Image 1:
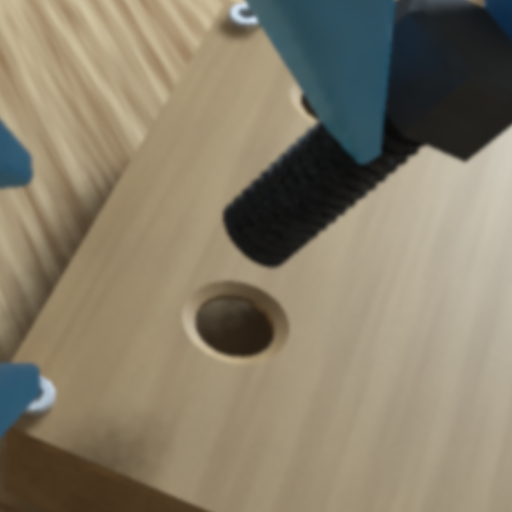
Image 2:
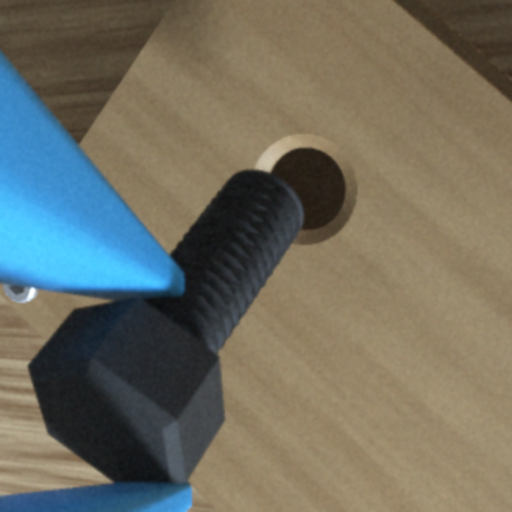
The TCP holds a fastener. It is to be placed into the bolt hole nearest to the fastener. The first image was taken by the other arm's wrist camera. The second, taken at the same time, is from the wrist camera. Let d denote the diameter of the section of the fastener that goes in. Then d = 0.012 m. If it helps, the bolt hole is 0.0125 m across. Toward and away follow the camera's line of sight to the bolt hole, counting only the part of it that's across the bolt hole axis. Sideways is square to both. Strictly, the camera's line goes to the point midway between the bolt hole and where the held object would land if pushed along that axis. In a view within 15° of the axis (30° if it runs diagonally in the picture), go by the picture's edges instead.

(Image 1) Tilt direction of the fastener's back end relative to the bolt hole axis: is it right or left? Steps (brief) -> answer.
Tip at (253, 236)
30 mm back along its center line: (406, 101)
If it were straight, that would be at (298, 74)
The difference has a component of 113.4 px right
At about 8.22 px/mm, that's 113.4 / 8.22 = 13.8 mm
Its back end leans asin(13.8 / 30) = 27° that way, so its tip points left
=> Right

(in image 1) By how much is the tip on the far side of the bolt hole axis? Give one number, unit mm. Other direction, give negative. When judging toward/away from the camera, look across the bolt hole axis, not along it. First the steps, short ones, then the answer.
Image 1: tip at (253, 236), bolt hole at (235, 321)
Image 2: tip at (264, 204), bolt hole at (302, 190)
Let g be the gap along the axis, d the offset away from image 1's camera, and s the offset to the right in image 1
s ≈ -1.0 mm
In image 1 it looks 12.5 mm out along the axis: 0.65 g + 0.76 d = 12.5
In image 2 it looks 5.3 mm out along the axis: 0.32 g - 0.5 d + 0.8 s = 5.3
Solving: g = 19.2 mm, d = 0.1 mm
=> +0.1

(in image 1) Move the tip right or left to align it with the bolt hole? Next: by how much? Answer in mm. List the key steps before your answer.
Tip at (253, 236), bolt hole at (235, 321)
Gap along the axis ≈ 19.0 mm
Pushed straight in, it lands at (229, 318)
Its miss has a component of 6.4 px left
Scale that way ≈ 6.6 px/mm
Offset = 6.4 / 6.6 = 1.0 mm
=> Right, 1.0 mm
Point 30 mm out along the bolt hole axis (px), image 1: (275, 184)
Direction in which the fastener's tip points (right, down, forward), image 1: [-0.50, 0.56, 0.66]
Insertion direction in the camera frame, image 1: [-0.02, 0.67, 0.75]
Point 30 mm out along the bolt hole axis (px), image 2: (228, 222)
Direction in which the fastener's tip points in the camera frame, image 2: [0.49, -0.68, 0.54]
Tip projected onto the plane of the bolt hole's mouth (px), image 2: (307, 185)
